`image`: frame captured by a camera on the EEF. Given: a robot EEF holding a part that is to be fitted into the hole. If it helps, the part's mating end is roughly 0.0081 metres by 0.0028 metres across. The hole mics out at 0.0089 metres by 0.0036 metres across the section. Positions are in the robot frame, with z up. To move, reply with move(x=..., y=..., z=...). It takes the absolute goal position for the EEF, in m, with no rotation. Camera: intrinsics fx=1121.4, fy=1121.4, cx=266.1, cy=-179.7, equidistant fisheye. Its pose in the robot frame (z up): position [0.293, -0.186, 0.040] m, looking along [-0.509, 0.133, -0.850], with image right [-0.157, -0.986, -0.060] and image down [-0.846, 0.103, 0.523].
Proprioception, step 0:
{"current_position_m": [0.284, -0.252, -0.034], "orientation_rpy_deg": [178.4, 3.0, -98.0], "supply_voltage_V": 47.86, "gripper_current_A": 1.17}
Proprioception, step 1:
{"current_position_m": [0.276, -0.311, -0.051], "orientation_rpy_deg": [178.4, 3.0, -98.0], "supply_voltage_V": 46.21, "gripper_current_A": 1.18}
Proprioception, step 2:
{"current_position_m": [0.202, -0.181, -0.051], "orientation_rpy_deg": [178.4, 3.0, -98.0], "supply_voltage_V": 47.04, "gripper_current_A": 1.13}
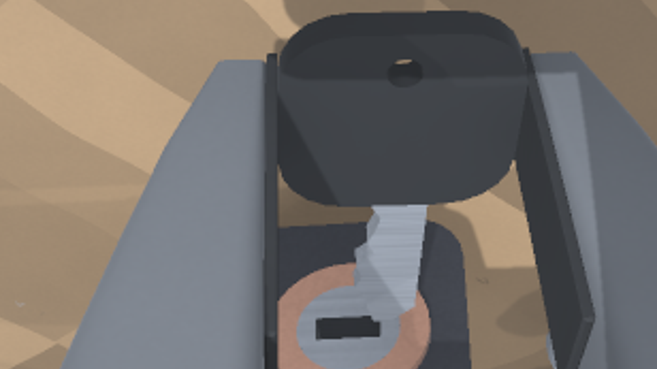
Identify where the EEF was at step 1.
[0.276, -0.311, -0.051]

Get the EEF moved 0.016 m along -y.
move(x=0.202, y=-0.197, z=-0.051)
